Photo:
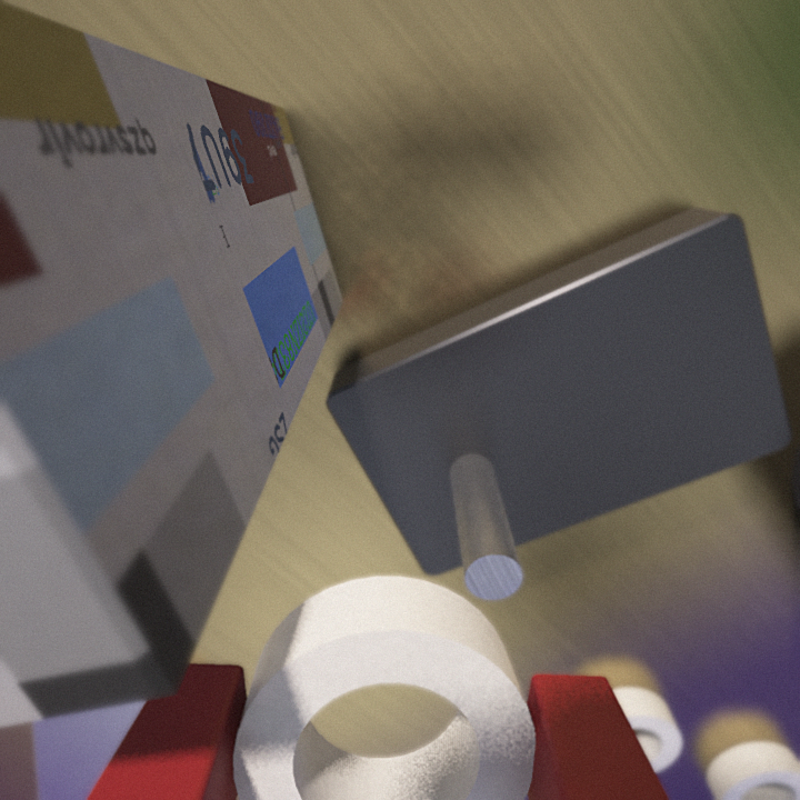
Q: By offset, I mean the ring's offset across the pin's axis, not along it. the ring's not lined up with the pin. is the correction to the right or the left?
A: to the right
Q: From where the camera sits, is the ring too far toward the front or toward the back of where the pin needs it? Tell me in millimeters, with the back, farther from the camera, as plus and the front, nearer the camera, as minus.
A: -11 mm
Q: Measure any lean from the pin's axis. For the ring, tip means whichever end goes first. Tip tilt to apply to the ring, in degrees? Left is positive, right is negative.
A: -5°
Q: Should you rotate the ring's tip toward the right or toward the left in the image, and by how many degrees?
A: Toward the right, 5°
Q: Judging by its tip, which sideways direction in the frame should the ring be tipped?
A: Right
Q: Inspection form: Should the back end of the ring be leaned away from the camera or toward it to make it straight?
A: The back end should be leaned 11° away from the camera.
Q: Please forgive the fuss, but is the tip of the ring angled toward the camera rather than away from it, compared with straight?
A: No
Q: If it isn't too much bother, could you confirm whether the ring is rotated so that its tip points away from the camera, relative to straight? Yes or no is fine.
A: Yes
